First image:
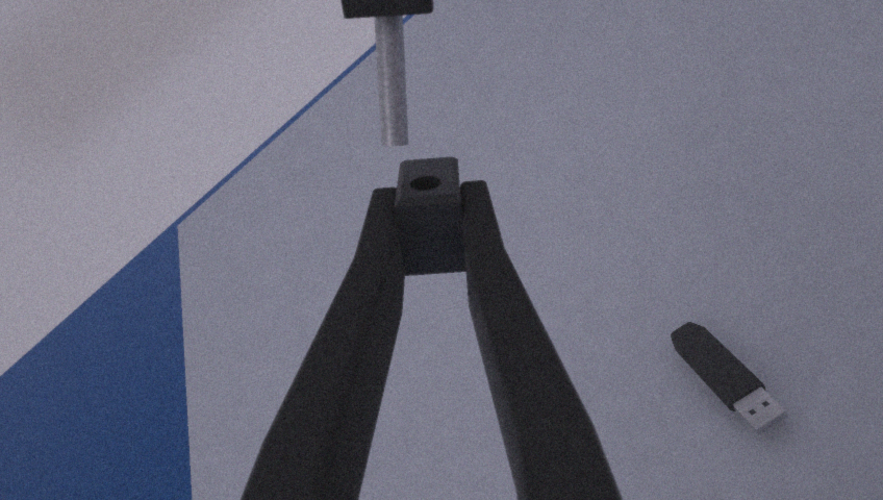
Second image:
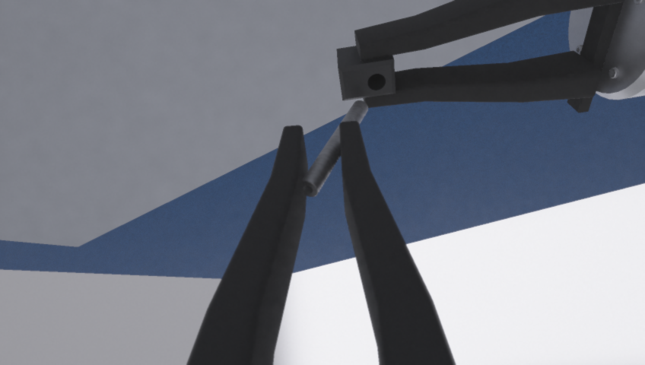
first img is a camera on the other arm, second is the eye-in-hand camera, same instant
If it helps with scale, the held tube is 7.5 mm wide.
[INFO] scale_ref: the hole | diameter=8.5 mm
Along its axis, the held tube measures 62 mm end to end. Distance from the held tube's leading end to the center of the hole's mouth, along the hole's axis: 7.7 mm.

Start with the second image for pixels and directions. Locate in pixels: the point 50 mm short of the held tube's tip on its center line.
(320, 170)
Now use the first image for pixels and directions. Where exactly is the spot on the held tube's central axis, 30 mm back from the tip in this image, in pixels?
(389, 29)
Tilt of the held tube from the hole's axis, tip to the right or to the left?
left
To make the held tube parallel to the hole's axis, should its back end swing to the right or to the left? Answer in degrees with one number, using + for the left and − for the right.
5
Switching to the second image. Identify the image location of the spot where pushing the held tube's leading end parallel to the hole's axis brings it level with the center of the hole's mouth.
(359, 99)
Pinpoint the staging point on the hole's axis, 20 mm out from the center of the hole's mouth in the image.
(381, 103)
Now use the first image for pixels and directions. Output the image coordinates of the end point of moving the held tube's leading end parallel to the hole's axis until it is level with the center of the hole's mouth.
(398, 170)
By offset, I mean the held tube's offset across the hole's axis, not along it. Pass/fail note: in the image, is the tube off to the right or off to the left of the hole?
Off to the left
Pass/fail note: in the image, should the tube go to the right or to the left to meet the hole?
To the right
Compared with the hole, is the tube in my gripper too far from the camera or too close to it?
It's too far from the camera.
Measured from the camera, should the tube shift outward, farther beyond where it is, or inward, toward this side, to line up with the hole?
Inward
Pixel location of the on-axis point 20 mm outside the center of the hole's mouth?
(417, 111)
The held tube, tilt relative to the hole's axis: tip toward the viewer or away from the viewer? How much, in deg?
toward, 21°
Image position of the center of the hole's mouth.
(425, 183)
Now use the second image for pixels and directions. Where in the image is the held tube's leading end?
(360, 107)
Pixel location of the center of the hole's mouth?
(376, 82)
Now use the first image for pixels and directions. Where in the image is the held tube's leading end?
(395, 145)
